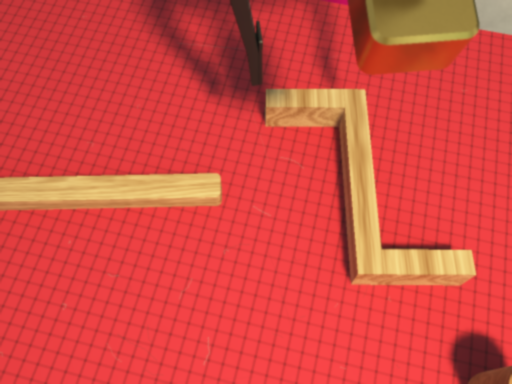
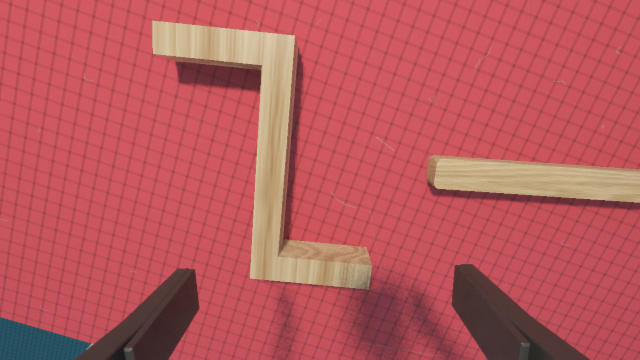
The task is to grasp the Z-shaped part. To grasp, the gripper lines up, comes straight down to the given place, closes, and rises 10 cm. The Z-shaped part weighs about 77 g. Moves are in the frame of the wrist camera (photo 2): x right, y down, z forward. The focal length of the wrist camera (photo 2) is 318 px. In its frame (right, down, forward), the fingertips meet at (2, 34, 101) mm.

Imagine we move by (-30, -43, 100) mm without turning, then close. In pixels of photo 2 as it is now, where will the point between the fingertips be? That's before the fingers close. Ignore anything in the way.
(275, 166)

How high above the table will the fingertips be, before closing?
17 mm

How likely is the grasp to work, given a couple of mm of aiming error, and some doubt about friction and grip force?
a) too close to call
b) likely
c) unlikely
b

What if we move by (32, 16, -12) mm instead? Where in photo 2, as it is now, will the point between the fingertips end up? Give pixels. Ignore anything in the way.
(438, 357)

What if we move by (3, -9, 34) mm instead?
(330, 237)

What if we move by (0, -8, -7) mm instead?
(325, 268)

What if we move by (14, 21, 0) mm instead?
(369, 353)

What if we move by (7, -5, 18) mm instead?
(344, 256)

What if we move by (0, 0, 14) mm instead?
(324, 273)
